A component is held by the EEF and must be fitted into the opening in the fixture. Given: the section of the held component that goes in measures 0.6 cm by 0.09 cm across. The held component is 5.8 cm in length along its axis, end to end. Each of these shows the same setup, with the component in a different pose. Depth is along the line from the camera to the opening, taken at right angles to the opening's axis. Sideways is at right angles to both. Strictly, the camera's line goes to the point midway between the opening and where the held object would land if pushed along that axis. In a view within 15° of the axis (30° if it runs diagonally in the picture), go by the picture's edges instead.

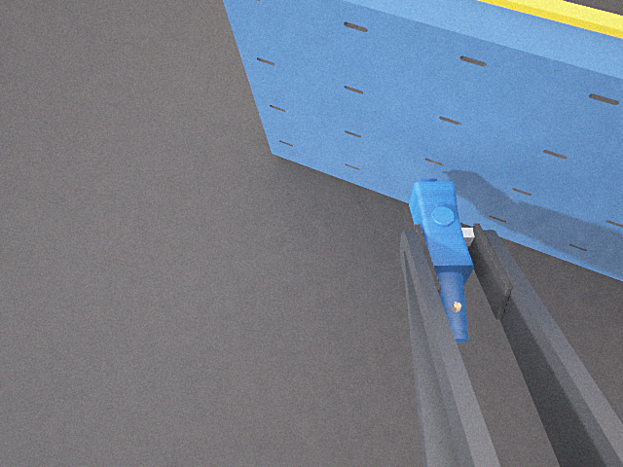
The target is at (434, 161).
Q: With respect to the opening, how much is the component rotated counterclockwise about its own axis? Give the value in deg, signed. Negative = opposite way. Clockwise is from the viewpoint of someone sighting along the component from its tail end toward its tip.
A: 0
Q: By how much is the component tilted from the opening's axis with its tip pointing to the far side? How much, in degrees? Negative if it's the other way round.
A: 16
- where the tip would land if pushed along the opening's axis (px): (437, 156)

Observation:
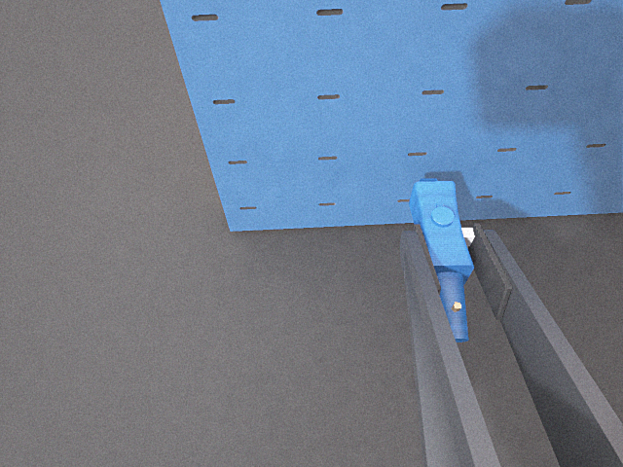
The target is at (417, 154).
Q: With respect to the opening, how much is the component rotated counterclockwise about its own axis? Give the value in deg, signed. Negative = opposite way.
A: 0
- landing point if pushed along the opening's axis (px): (423, 160)

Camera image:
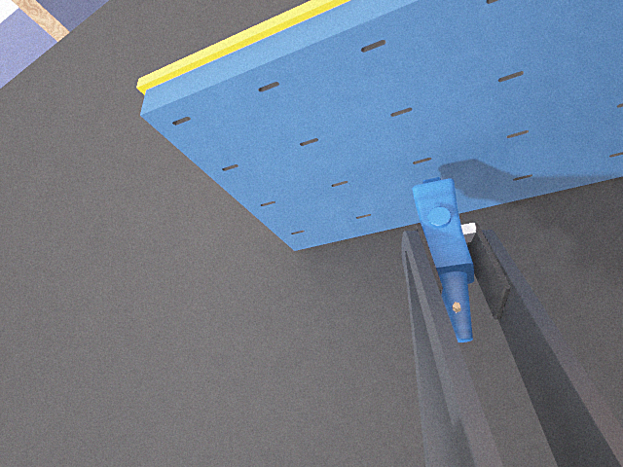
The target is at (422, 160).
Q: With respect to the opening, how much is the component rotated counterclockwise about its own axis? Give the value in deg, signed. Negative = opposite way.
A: -8
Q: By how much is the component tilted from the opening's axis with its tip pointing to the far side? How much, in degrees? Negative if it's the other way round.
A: 4
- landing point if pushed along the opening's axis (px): (428, 161)

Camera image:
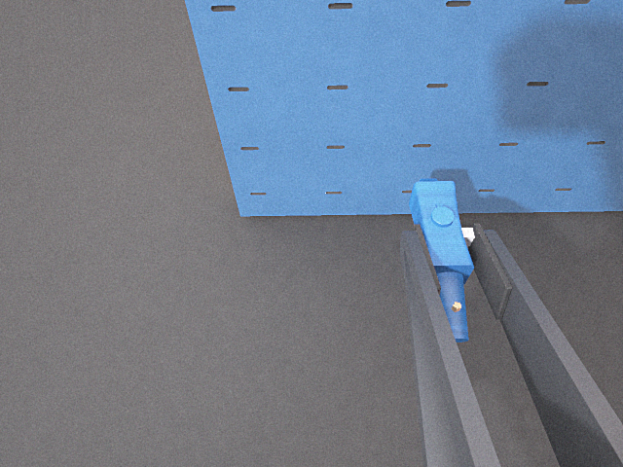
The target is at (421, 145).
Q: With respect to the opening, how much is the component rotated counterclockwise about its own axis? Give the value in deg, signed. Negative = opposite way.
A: 0
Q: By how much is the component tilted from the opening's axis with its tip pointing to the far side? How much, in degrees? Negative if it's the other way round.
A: 0
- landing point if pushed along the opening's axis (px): (421, 145)

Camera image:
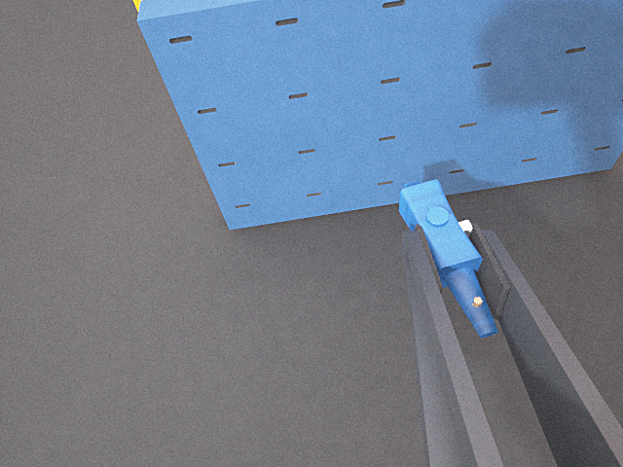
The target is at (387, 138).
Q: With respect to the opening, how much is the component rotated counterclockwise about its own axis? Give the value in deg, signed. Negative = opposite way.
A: 1
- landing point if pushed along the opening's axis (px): (394, 130)

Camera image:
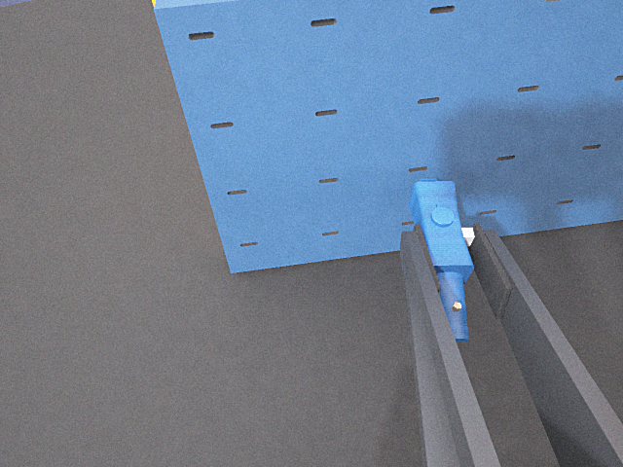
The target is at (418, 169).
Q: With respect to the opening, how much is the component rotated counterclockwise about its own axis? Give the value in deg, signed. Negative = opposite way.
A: -1
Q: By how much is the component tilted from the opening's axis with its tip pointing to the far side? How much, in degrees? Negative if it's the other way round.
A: -5
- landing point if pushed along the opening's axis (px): (424, 172)

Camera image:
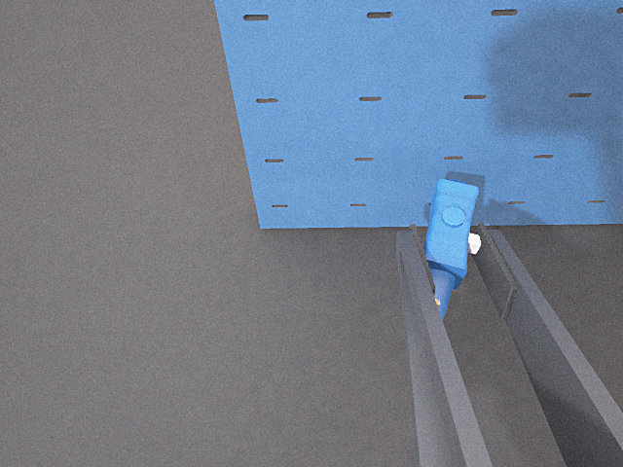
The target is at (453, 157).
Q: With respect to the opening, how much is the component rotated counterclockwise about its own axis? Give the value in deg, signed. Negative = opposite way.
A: 0
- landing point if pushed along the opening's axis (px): (452, 161)

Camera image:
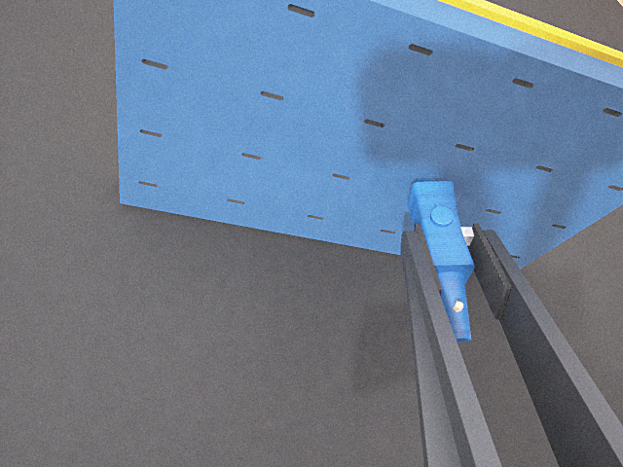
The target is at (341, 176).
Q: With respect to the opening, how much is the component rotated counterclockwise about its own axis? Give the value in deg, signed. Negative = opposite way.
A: 20
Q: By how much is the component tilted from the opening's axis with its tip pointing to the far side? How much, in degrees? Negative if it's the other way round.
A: 2
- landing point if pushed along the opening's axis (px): (425, 178)
